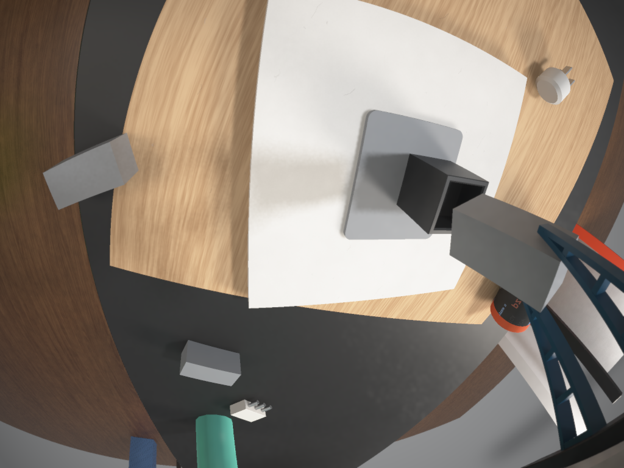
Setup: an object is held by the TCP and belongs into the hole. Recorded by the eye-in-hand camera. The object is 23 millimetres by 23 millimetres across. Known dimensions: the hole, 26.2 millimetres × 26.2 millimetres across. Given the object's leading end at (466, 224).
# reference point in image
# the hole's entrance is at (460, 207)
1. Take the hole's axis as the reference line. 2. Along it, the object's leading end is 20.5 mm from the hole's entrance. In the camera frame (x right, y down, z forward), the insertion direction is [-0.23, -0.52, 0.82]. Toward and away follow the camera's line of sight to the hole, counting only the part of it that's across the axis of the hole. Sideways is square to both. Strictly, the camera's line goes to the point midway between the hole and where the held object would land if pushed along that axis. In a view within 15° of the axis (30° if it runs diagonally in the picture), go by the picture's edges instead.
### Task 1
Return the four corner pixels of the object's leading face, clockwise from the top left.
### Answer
(452, 209), (482, 193), (478, 236), (449, 255)

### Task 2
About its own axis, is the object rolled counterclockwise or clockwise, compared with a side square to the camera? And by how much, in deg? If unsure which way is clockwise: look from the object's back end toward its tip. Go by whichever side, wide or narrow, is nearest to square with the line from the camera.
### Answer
34° counterclockwise

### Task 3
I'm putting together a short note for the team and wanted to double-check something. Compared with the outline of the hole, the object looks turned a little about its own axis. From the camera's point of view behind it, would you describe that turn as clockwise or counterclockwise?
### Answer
Counterclockwise

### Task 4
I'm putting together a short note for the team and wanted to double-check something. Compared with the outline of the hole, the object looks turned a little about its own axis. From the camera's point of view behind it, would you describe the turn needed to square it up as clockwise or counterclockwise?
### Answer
Clockwise

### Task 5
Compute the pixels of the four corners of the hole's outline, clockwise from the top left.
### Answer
(450, 182), (483, 187), (468, 229), (435, 228)

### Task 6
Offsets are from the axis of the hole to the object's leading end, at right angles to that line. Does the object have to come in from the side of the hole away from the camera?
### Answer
No

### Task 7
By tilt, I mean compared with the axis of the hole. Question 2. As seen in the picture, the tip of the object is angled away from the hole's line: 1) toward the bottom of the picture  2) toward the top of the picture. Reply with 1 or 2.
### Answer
1

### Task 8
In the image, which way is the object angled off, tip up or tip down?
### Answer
Tip down

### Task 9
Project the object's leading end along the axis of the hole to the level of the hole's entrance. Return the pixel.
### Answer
(441, 204)

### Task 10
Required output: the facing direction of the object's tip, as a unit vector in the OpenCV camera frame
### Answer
[-0.43, -0.39, 0.81]

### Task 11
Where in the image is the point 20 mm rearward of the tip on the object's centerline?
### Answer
(503, 241)

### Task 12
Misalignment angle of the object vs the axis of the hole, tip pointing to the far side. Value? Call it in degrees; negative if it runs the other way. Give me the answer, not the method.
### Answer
-7

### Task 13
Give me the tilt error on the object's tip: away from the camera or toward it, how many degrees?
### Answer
Toward the camera, 7°
